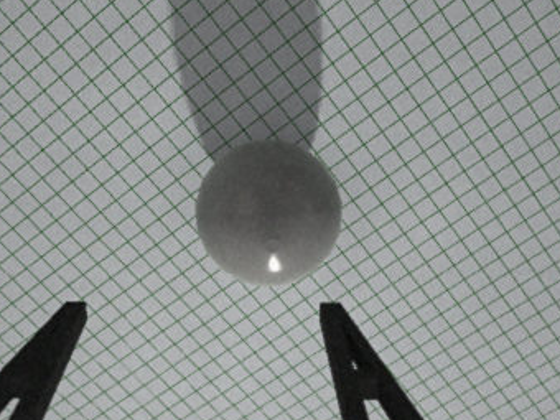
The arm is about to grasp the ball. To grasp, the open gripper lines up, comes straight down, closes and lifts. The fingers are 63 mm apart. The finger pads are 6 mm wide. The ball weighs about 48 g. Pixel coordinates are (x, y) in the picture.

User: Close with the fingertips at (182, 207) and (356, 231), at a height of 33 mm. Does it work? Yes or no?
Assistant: Yes
